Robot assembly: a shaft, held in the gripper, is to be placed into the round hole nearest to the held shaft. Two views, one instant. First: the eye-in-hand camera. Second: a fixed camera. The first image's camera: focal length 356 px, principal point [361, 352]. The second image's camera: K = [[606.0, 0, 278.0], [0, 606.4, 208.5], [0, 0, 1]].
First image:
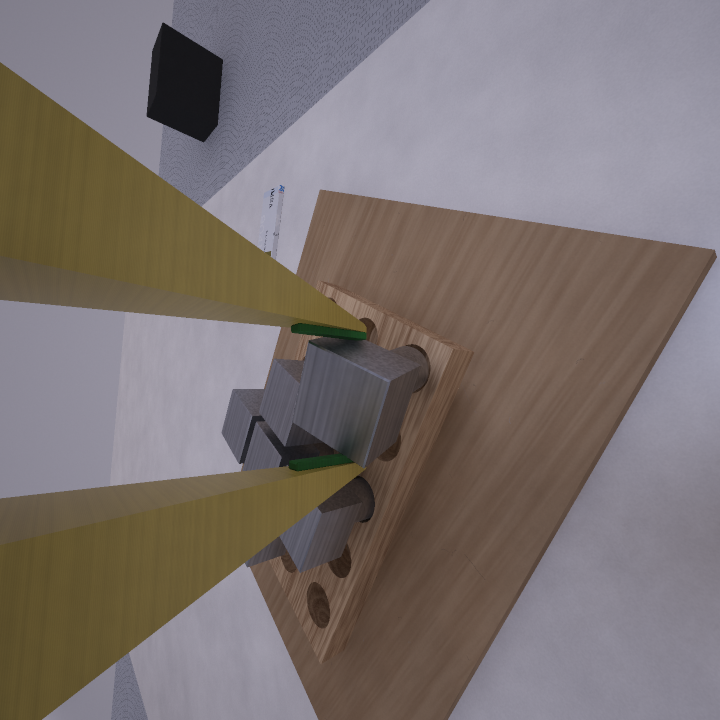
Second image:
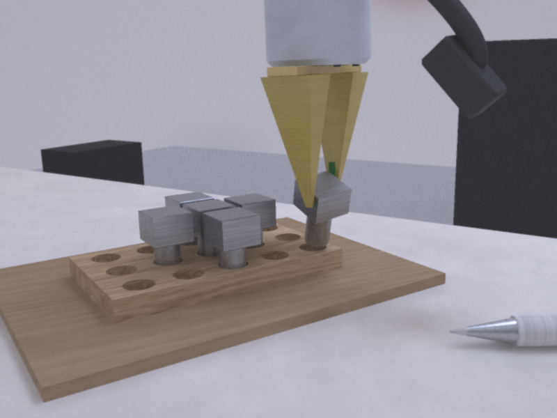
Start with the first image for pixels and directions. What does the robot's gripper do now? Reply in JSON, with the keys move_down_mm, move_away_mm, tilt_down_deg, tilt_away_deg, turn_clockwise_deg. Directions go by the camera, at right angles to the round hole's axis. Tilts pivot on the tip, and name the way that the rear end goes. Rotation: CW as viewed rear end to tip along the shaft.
{"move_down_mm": 0.4, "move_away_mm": 3.2, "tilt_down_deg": -14, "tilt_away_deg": 16, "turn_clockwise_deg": 0}
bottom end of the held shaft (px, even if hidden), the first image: [408, 367]
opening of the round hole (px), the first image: [410, 368]
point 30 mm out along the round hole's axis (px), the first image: [359, 365]
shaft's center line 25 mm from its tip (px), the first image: [379, 382]
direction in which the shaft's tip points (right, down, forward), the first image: [0.53, -0.17, 0.83]
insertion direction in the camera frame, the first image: [0.74, 0.07, 0.67]
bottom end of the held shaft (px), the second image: [316, 241]
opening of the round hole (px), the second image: [312, 247]
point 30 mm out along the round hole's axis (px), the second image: [312, 209]
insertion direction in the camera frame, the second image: [0.02, 0.97, 0.23]
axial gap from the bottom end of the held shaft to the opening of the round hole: 0.49 cm
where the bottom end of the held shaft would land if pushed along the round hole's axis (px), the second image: [316, 247]
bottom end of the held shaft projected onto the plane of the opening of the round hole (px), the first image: [416, 368]
